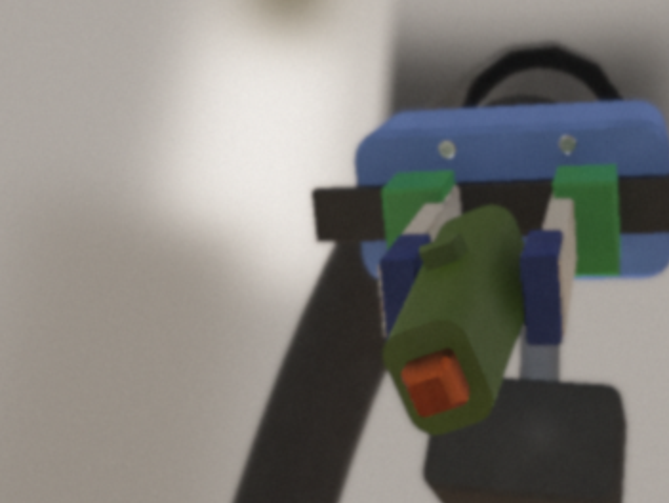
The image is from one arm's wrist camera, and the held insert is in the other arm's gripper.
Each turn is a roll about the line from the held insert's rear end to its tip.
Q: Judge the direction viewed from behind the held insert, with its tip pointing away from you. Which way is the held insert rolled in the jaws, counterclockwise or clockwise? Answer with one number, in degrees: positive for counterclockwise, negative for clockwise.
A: -19
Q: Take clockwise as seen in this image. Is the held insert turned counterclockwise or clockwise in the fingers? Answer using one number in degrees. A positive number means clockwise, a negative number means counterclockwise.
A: -19
